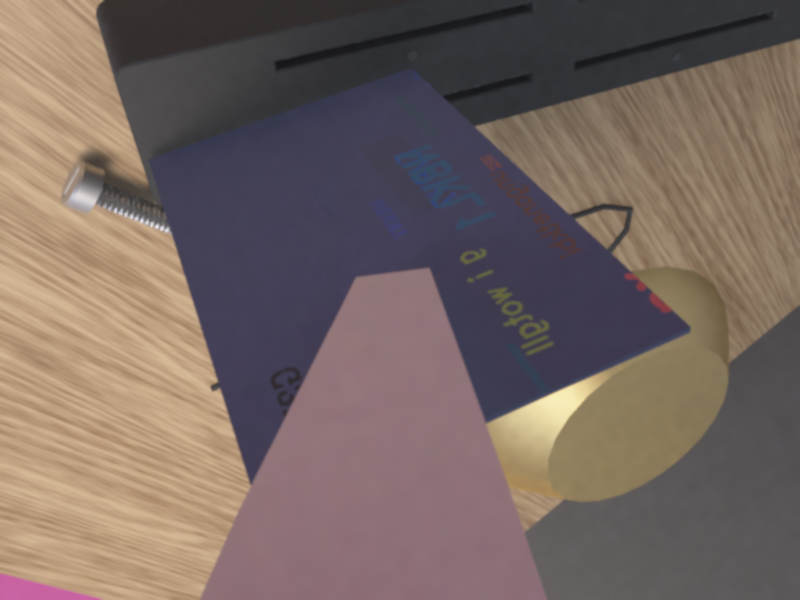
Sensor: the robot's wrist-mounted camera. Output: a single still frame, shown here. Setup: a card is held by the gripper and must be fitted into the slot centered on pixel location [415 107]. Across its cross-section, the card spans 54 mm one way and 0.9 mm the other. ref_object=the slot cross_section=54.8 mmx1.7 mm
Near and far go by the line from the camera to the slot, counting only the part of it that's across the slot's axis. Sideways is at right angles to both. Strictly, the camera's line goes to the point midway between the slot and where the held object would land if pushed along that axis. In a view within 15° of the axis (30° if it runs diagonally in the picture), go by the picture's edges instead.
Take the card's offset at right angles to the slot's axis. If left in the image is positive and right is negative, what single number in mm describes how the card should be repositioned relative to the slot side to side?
-21.0 mm
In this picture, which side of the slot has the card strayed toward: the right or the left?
It has strayed toward the left.
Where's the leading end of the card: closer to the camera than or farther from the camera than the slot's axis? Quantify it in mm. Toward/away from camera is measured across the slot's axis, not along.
closer, 19.5 mm
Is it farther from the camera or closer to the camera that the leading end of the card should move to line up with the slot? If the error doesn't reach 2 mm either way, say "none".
farther
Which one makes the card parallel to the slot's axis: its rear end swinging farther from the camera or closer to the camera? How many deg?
0°
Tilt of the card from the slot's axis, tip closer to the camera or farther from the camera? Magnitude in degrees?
0°
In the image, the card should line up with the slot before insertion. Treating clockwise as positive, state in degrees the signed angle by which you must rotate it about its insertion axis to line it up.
+6°
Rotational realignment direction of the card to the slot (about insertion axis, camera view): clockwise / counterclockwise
clockwise
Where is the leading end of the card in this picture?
(284, 113)
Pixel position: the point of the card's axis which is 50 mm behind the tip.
(375, 251)
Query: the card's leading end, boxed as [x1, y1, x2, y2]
[155, 69, 405, 160]
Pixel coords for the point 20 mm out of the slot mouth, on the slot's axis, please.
(456, 148)
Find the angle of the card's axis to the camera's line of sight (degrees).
28°
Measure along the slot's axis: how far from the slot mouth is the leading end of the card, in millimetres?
1.7 mm
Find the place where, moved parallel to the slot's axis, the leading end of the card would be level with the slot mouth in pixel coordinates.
(282, 110)
